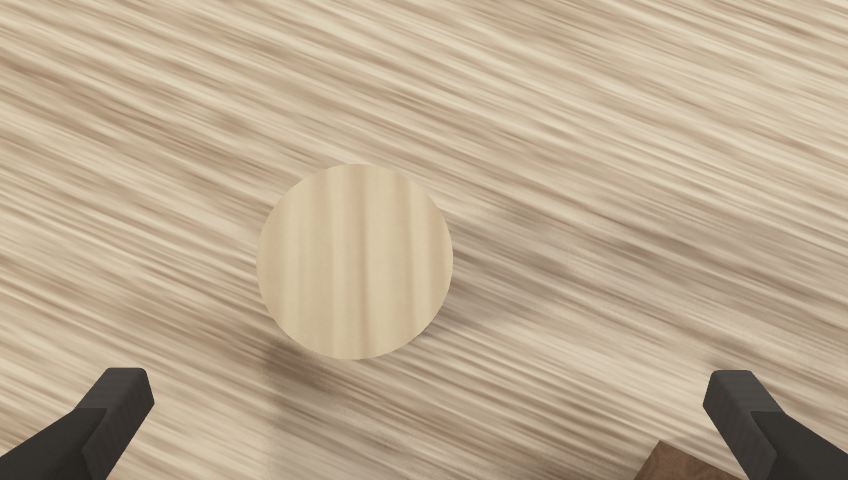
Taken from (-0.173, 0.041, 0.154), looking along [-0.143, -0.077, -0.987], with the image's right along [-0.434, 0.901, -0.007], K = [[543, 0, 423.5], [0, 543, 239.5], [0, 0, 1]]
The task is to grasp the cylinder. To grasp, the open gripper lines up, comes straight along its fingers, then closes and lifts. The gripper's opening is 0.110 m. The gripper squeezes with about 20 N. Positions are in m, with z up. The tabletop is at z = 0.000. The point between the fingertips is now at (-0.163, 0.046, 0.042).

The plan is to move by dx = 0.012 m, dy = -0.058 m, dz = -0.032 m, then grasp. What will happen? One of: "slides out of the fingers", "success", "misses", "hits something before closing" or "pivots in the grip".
hits something before closing

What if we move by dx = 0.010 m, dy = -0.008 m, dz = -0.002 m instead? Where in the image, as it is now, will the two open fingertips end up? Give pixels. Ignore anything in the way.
(97, 412) and (643, 414)

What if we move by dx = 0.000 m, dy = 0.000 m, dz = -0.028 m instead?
(207, 374) and (648, 376)

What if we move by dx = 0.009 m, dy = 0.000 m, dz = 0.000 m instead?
(128, 427) and (689, 430)

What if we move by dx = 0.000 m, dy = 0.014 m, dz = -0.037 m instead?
(268, 395) and (685, 397)

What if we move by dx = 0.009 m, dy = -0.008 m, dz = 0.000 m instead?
(92, 407) and (649, 410)
